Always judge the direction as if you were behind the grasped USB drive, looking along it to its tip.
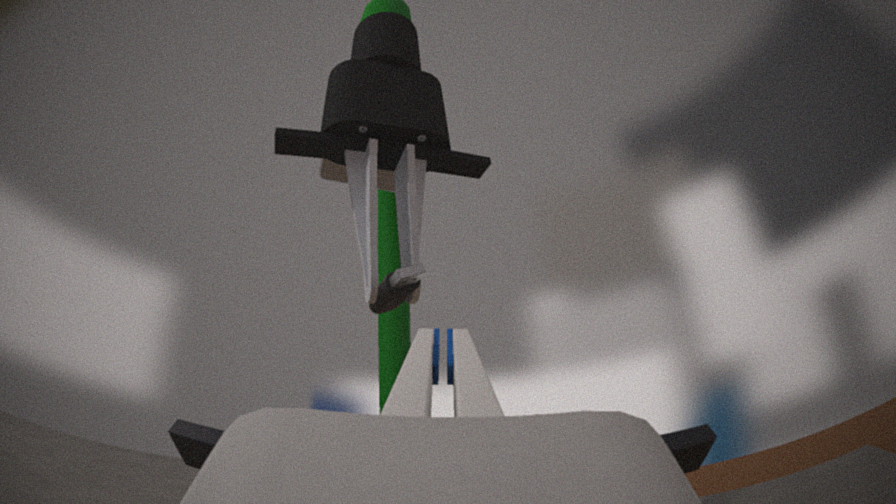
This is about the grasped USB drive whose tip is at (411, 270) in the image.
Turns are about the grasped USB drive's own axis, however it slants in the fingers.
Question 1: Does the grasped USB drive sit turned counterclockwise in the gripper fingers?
no
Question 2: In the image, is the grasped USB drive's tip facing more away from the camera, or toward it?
toward
